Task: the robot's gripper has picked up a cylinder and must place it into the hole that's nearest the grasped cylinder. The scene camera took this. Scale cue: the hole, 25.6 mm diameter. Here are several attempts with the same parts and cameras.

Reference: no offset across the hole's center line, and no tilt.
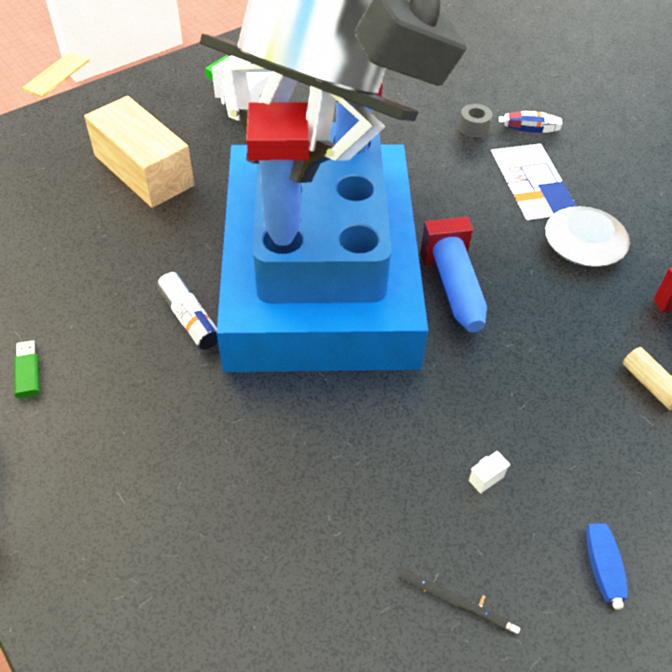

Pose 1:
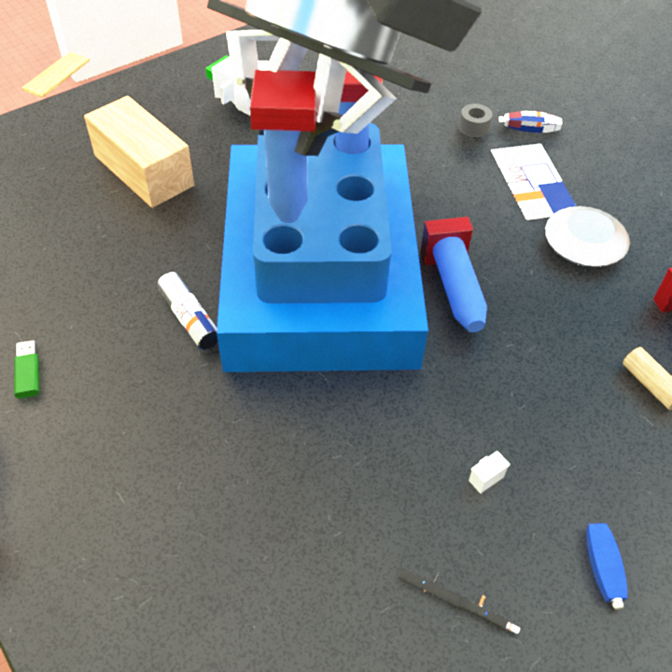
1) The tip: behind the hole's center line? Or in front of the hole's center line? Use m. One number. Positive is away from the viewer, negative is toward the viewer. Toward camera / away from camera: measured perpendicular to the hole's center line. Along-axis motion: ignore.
-0.003
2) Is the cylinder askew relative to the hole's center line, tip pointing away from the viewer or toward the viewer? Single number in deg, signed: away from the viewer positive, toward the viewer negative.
0
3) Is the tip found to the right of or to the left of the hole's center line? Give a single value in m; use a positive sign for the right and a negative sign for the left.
0.004
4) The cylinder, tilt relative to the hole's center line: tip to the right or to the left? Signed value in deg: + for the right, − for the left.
0

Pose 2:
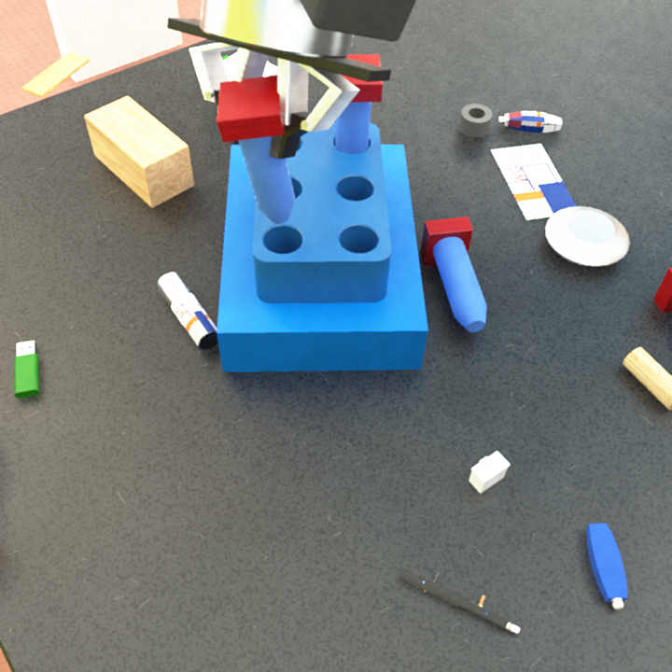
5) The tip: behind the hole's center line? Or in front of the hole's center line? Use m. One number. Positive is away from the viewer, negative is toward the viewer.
0.004
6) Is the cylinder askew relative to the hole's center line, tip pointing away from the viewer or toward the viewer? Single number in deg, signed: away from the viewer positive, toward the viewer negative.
2
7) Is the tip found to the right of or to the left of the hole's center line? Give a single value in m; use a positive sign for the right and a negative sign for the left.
-0.001
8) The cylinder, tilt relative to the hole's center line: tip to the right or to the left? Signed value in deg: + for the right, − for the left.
9

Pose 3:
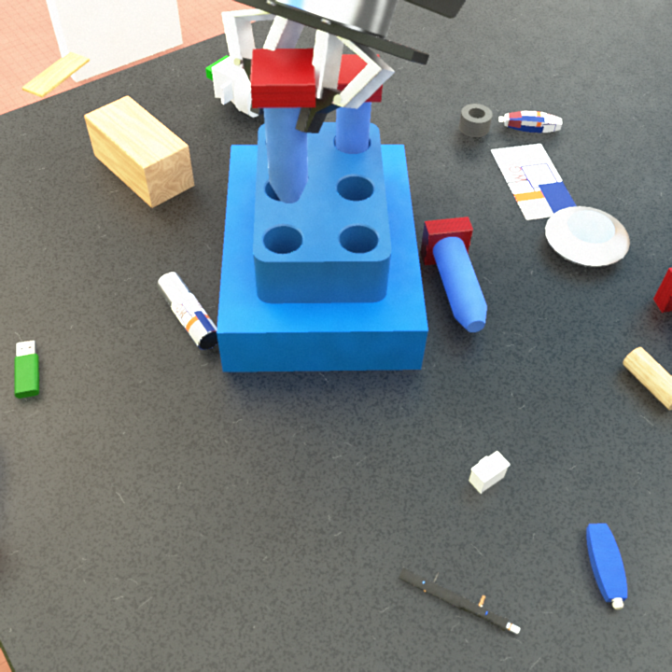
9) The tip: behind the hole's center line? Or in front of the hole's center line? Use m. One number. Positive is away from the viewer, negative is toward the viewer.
0.008
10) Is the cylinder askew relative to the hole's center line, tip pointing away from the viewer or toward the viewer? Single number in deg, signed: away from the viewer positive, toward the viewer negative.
0
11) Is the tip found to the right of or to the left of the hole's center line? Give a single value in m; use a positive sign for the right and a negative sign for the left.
0.005
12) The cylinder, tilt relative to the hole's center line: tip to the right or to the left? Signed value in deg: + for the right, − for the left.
1
